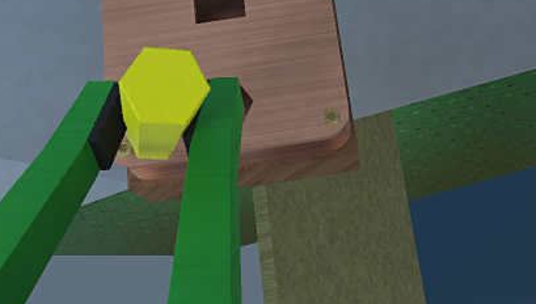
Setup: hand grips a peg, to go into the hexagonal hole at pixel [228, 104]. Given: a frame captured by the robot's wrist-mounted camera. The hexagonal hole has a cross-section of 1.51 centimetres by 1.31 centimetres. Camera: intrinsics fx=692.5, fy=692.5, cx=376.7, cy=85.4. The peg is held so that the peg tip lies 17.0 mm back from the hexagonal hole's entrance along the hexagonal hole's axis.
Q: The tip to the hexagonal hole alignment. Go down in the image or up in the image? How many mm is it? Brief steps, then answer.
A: Tip at (154, 135), hexagonal hole at (228, 104)
Gap along the axis ≈ 17.0 mm
Pushed straight in, it lands at (171, 151)
Its miss has a component of 46.8 px down in the image
Scale that way ≈ 3.2 px/mm
Offset = 46.8 / 3.2 = 14.6 mm
=> Up, 14.6 mm
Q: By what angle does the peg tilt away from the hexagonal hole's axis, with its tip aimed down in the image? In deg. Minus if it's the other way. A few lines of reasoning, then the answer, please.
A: Tip at (154, 135)
50 mm back along its center line: (160, 110)
If it were straight, that would be at (82, 69)
The difference has a component of 35.1 px down in the image
At about 4.59 px/mm, that's 35.1 / 4.59 = 7.6 mm
Its back end leans asin(7.6 / 50) = 9° that way, so its tip points up in the image
=> -9
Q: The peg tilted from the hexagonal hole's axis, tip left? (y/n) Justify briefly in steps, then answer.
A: Tip at (154, 135)
50 mm back along its center line: (160, 110)
If it were straight, that would be at (82, 69)
The difference has a component of 77.1 px right
At about 4.84 px/mm, that's 77.1 / 4.84 = 15.9 mm
Its back end leans asin(15.9 / 50) = 19° that way, so its tip points left
=> Yes
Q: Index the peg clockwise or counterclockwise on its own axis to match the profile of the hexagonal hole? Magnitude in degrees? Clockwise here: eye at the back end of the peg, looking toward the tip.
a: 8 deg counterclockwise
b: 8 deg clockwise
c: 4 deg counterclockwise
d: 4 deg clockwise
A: a
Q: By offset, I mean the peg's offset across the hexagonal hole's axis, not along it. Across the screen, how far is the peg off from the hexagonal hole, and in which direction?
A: 16.0 mm to the left
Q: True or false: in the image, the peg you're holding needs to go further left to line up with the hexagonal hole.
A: False
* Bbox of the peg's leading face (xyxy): [127, 111, 180, 159]
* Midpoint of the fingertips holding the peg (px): (167, 95)
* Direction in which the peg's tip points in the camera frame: [-0.32, 0.17, 0.93]
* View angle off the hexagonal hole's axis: 22 deg
